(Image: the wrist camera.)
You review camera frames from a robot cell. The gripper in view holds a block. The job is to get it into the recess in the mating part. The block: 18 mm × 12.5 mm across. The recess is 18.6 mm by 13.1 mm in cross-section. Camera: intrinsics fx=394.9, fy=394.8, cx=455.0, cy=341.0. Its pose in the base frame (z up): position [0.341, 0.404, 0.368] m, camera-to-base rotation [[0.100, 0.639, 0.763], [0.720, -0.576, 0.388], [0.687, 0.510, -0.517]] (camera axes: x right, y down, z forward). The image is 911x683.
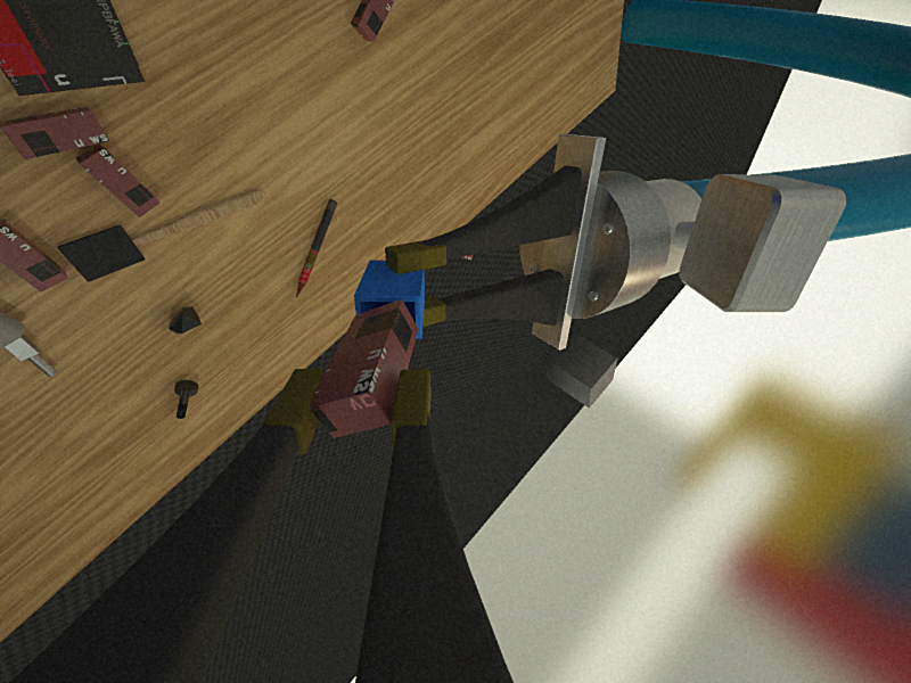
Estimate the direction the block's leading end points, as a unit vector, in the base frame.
[0.26, 0.70, -0.66]

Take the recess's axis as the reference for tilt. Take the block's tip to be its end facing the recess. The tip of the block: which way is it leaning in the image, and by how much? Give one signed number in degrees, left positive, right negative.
-5°

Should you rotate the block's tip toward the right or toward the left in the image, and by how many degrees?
Toward the left, 5°

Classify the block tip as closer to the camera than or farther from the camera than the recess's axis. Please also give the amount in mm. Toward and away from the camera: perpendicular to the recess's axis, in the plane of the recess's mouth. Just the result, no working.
Closer, 0.2 mm

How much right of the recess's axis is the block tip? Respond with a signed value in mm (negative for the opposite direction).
-0.3

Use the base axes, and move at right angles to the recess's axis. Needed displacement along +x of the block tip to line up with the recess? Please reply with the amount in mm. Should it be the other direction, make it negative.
0.2

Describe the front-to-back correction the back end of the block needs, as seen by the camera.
Leaning toward the camera

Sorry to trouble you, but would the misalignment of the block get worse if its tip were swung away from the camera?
No

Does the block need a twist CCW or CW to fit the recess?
It needs a 24° twist CW.

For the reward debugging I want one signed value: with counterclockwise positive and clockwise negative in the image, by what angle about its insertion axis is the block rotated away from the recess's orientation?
24°

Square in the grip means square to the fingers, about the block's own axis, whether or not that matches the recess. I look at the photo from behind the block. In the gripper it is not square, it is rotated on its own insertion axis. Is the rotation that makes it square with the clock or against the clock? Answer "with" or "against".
with

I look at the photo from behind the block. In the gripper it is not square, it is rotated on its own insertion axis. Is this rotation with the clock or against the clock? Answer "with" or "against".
against

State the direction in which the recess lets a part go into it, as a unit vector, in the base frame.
[0.32, 0.61, -0.73]
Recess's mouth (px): x=388, y=318
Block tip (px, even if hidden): x=387, y=321
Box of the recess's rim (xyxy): [359, 301, 416, 334]
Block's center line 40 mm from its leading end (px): x=354, y=403
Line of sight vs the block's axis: 35°
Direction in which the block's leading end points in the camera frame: [0.08, -0.58, 0.81]
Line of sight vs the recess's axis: 29°
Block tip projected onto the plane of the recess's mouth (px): x=388, y=318
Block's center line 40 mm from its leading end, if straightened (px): x=369, y=395
